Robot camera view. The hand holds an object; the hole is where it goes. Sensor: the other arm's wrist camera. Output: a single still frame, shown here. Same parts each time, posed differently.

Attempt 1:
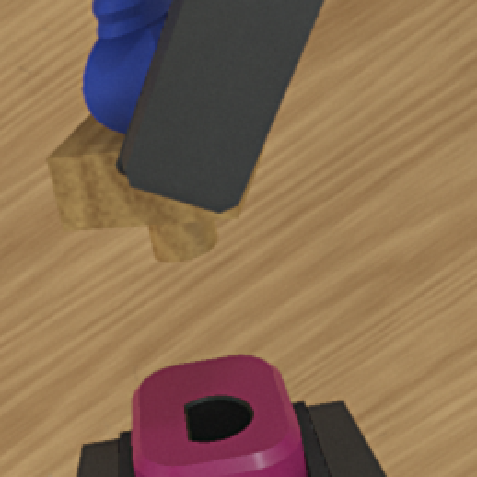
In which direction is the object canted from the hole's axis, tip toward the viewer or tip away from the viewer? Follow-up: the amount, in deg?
3° away
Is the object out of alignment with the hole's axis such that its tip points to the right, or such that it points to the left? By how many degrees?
1° right
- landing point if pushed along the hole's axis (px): (209, 404)

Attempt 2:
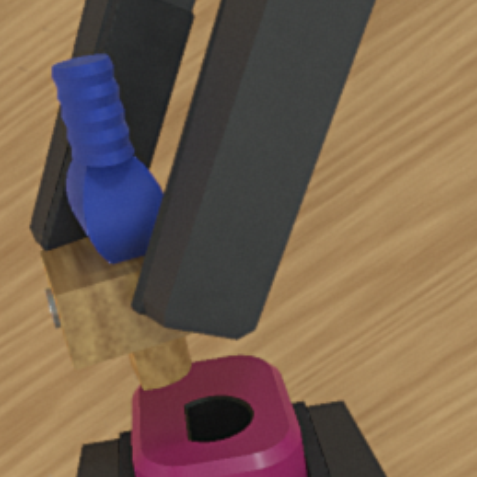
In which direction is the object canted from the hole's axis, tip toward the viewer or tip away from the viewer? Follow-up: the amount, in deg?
5° toward
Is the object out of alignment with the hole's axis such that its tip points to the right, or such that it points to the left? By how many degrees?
4° right
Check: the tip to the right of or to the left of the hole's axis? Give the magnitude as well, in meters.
0.0062 m left
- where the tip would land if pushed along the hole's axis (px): (164, 415)

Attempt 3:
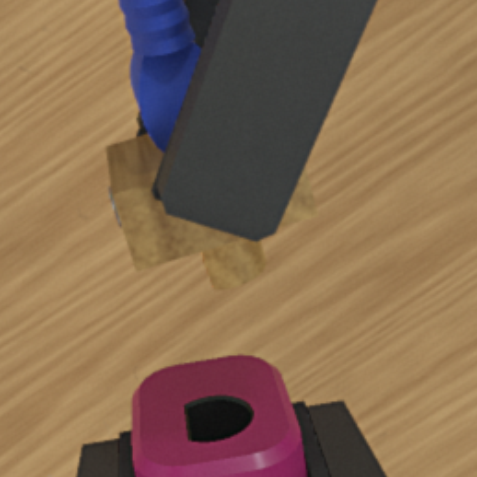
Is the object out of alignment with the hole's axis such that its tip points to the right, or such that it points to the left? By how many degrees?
7° right
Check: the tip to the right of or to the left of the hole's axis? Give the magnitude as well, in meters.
0.0055 m right
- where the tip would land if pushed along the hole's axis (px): (253, 415)

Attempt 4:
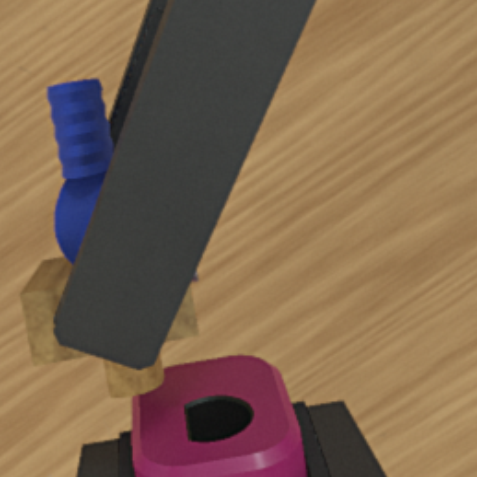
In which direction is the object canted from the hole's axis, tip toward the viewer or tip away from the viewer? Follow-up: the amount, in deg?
11° toward
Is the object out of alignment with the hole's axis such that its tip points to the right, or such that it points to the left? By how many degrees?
0°
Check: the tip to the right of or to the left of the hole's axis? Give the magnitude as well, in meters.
0.0101 m left
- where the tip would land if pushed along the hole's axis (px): (134, 402)

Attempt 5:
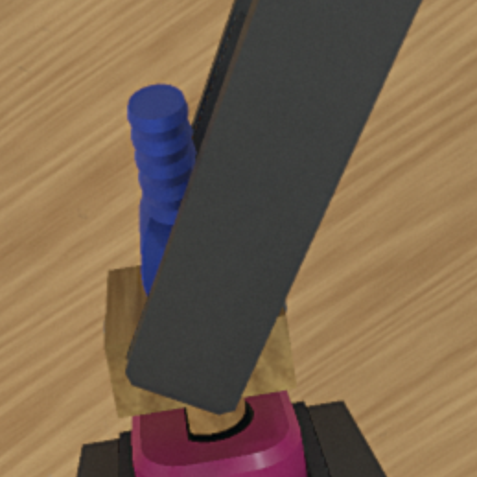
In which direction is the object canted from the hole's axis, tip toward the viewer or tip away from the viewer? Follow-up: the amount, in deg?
0°
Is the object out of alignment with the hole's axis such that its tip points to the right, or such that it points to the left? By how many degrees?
0°
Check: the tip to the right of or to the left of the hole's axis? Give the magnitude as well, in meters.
0.0002 m left
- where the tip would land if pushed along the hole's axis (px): (210, 418)

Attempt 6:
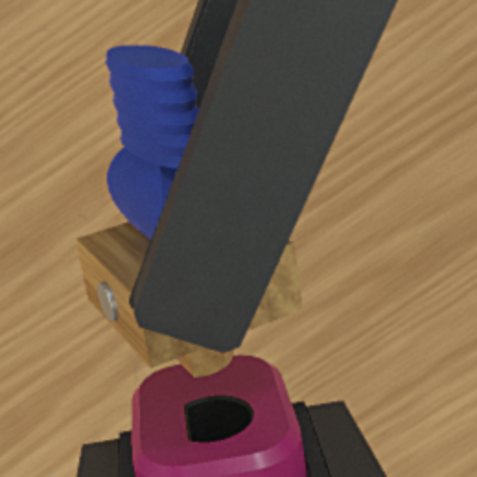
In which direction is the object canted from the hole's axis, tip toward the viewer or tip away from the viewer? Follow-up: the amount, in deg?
3° away
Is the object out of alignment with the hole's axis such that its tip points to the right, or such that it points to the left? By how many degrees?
0°
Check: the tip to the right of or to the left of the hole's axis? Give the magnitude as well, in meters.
0.0003 m left
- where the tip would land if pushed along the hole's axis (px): (205, 395)

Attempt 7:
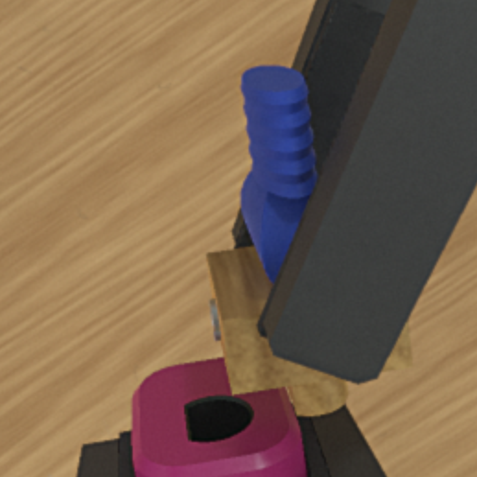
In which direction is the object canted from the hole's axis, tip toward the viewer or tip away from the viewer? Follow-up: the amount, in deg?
2° toward
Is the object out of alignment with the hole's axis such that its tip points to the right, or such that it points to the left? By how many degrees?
1° left
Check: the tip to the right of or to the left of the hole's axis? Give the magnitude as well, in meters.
0.0136 m right
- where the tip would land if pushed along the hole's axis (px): (312, 403)

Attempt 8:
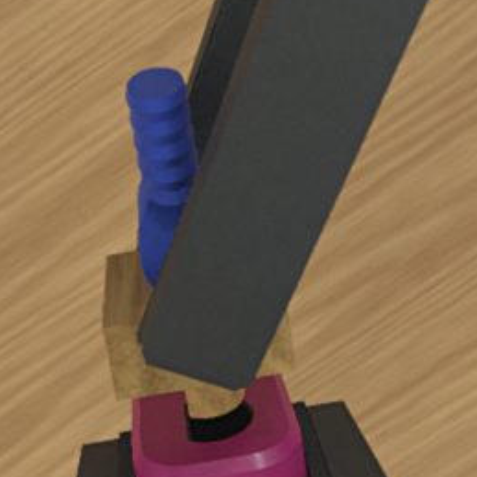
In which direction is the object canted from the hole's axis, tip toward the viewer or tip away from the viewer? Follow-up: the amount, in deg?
0°
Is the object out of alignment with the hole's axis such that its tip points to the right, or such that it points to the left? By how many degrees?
0°
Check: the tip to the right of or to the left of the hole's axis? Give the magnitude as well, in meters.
0.0000 m
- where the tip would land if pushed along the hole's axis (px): (211, 417)
